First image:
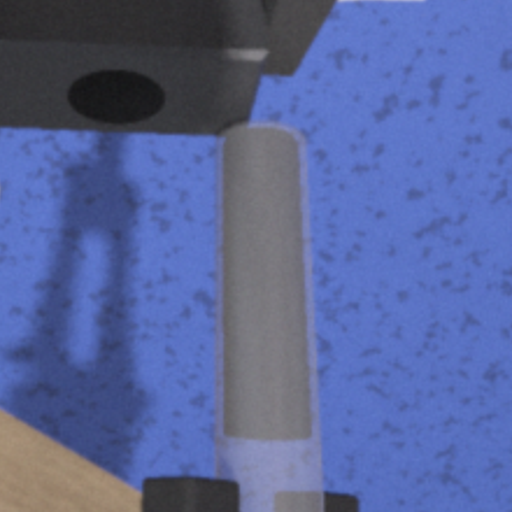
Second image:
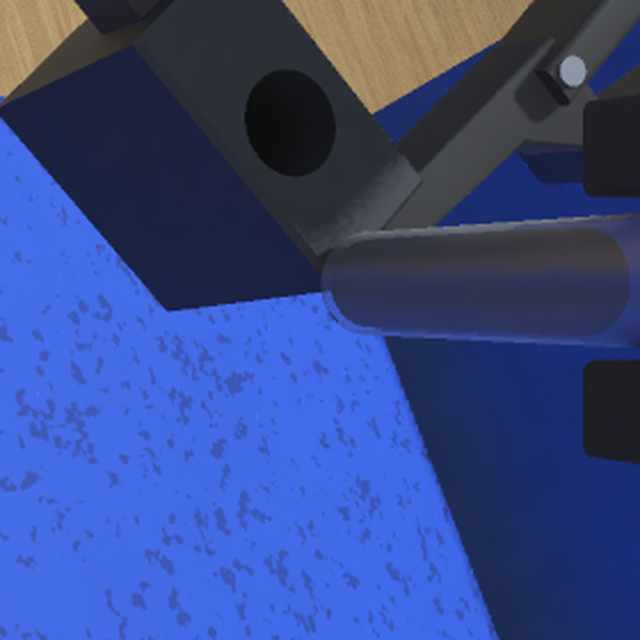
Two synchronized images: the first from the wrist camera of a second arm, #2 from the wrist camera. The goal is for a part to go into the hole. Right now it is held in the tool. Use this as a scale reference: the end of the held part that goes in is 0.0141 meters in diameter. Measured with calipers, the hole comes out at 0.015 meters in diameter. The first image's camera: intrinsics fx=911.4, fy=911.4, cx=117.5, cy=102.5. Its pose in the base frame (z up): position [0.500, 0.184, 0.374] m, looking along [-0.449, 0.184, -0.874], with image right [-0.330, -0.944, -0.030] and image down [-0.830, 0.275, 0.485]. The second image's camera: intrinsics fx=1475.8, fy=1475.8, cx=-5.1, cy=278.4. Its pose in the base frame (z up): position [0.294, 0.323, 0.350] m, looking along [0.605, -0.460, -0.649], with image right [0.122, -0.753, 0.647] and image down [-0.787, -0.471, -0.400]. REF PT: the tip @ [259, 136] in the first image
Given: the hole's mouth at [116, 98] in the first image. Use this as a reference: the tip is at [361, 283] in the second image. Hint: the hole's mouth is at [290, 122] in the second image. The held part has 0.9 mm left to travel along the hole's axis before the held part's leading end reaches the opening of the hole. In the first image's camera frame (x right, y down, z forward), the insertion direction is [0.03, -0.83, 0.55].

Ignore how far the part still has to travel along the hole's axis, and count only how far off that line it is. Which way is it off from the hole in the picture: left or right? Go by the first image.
Right
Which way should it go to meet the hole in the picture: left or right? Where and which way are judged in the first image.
Left
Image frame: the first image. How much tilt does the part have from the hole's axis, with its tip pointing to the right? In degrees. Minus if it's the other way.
1.4
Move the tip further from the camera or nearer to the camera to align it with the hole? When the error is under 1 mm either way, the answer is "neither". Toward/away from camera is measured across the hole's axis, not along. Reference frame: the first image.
Nearer
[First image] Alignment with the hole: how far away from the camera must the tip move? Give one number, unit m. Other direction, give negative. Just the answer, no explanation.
-0.0102
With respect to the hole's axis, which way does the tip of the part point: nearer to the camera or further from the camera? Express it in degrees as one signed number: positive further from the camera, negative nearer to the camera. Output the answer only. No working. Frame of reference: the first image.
-7.1
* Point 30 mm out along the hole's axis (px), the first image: [109, 285]
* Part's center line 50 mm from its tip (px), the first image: [268, 476]
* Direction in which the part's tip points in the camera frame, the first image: [0.05, -0.90, 0.44]
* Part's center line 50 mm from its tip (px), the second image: [619, 281]
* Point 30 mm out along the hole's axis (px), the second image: [438, 76]
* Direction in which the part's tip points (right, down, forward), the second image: [-0.31, 0.01, 0.95]
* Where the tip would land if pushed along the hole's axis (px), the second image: [357, 284]
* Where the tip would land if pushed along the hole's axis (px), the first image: [259, 131]
